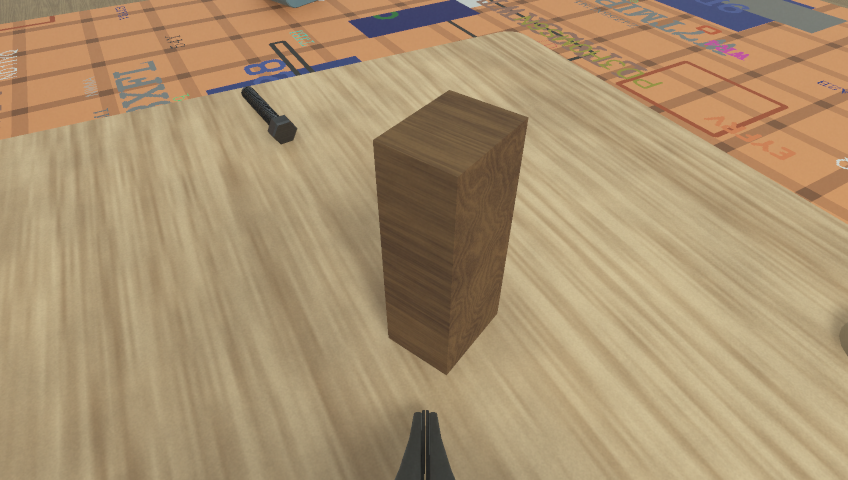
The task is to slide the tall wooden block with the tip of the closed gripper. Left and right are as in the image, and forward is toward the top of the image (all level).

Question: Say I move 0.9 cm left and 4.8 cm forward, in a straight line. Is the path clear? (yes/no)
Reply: no
